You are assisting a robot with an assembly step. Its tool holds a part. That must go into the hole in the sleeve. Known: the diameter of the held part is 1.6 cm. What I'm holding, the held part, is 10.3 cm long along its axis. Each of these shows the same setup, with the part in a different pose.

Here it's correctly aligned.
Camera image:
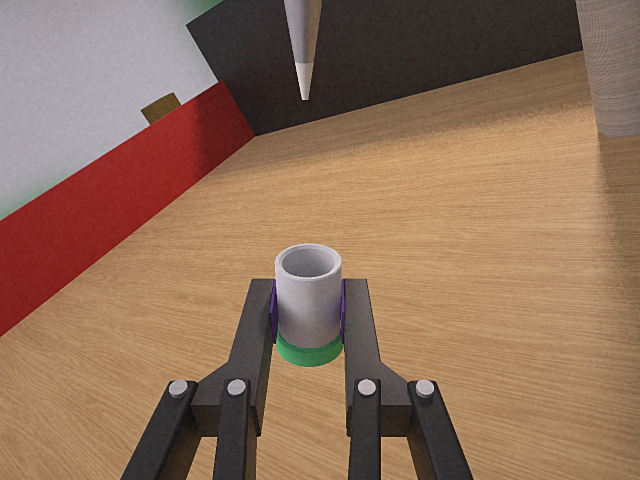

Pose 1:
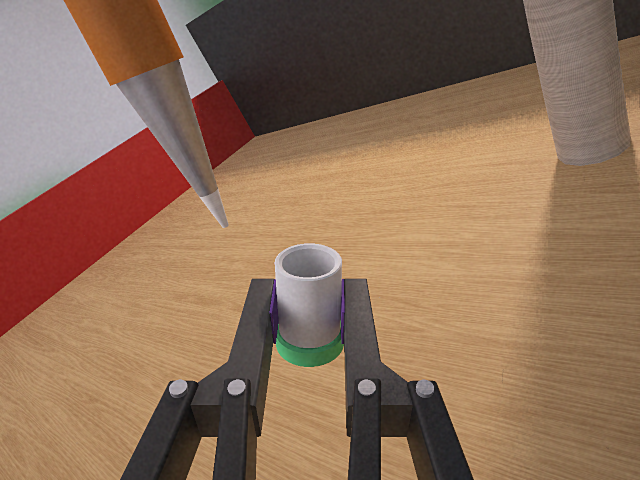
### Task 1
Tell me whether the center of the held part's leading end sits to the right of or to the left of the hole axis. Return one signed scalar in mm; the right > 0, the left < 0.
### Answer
-22.2
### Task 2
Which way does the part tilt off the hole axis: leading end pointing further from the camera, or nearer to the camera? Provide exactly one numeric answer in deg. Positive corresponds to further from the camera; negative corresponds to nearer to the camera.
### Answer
-6
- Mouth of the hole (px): (308, 260)
